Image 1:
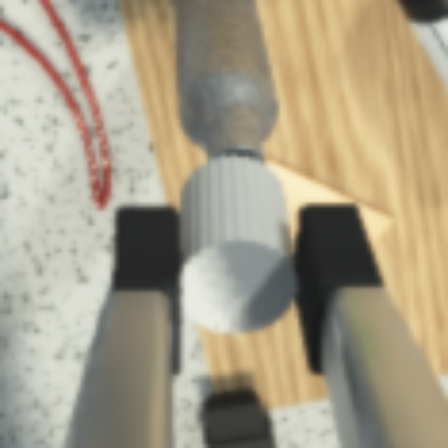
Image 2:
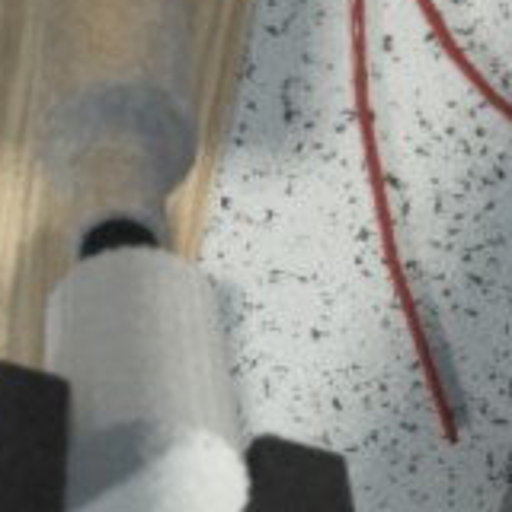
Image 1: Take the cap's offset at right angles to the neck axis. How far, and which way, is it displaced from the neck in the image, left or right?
1.4 mm left

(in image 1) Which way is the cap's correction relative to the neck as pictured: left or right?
Right

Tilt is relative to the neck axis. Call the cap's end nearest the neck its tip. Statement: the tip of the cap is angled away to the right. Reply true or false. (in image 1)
true
